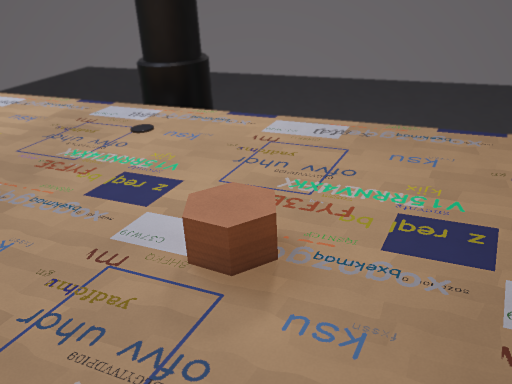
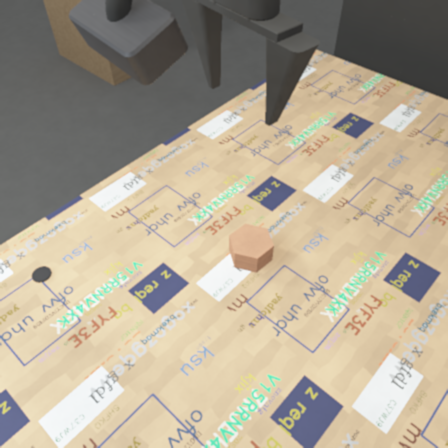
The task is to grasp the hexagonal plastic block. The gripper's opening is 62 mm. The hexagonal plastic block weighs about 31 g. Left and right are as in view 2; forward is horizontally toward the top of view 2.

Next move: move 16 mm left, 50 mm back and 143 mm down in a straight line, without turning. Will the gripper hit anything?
No
